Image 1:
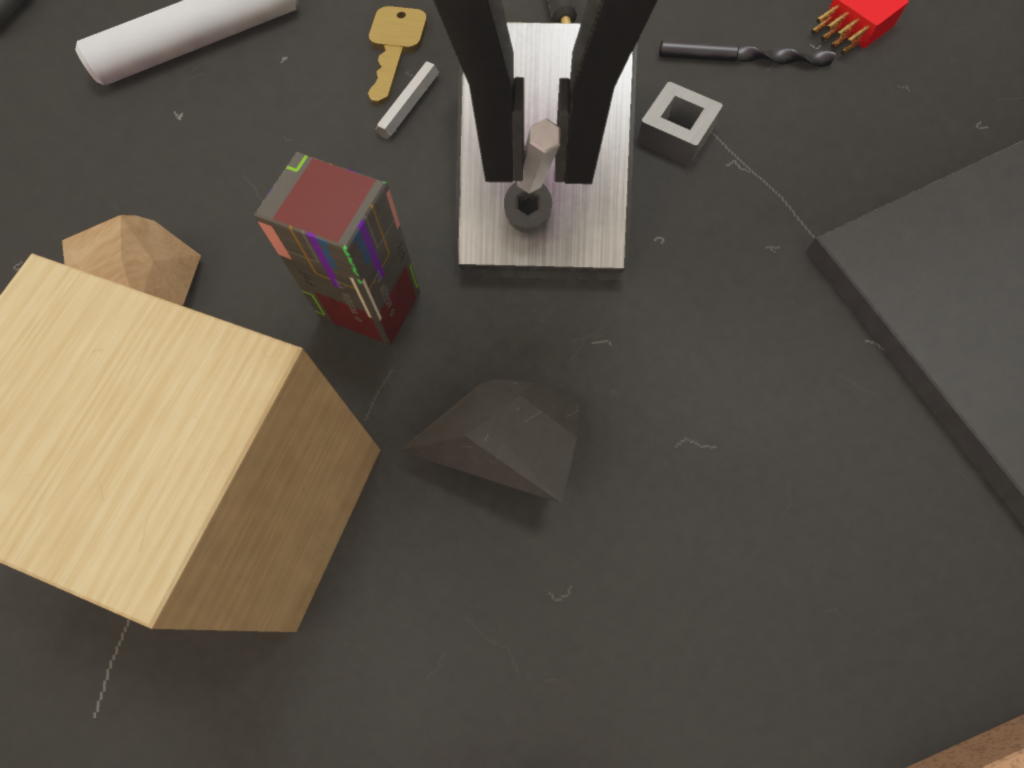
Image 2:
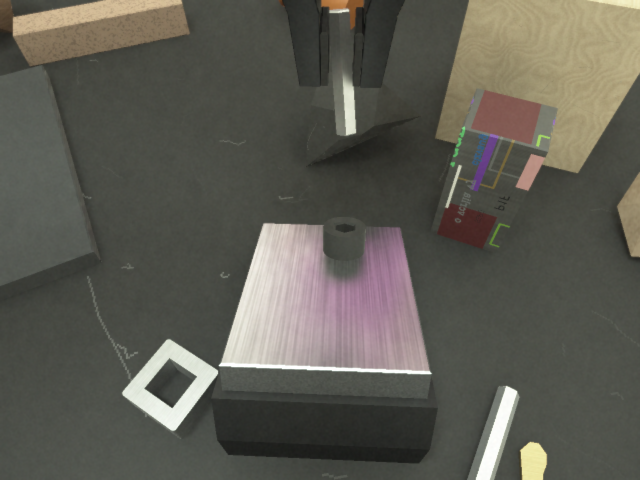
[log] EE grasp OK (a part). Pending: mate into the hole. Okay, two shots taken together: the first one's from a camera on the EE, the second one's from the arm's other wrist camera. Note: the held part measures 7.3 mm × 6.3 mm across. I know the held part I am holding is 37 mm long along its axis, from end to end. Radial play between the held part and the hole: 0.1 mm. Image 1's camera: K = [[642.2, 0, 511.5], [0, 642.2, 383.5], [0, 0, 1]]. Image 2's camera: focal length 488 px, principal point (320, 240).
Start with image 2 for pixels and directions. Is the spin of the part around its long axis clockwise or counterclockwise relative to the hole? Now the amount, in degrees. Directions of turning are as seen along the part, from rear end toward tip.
0°

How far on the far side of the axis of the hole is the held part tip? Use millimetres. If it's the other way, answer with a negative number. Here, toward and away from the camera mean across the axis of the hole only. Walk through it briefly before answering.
Image 2: tip at (346, 132), hole at (344, 226)
Image 1: tip at (529, 180), hole at (527, 203)
Let g be the gap along the axis, d the offset away from image 2's camera, and s the offset to the right in image 2
s ≈ -0.7 mm
In image 2 it looks 30.8 mm out along the axis: 0.88 g + 0.48 d = 30.8
In image 1 it looks 5.9 mm out along the axis: 0.22 g - 0.97 d + 0.08 s = 5.9
Solving: g = 34.1 mm, d = 1.6 mm
Answer: 1.6

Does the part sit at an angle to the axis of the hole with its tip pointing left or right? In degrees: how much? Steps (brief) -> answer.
Tip at (346, 132)
30 mm back along its center line: (340, 35)
If it were straight, that would be at (350, 35)
The difference has a component of 9.9 px left
At about 3.35 px/mm, that's 9.9 / 3.35 = 3.0 mm
Its rear end leans asin(3.0 / 30) = 6° that way, so its tip points right
Answer: right, 6°

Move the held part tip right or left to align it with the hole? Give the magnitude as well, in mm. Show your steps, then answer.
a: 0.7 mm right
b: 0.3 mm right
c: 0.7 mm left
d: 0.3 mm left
Tip at (346, 132), hole at (344, 226)
Gap along the axis ≈ 34.2 mm
Pushed straight in, it lands at (342, 224)
Its miss has a component of 2.0 px left
Scale that way ≈ 2.76 px/mm
Offset = 2.0 / 2.76 = 0.7 mm
Answer: a

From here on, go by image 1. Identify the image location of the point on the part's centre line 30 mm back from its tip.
(541, 145)

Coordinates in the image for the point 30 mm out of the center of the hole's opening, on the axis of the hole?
(527, 178)

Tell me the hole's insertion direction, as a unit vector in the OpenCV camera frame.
[0.03, -0.06, 1.00]

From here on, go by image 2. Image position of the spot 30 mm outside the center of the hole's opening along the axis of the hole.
(347, 147)

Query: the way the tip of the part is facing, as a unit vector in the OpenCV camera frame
[0.09, 0.86, 0.50]

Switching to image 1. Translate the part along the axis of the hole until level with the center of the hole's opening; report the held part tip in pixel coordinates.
(530, 208)
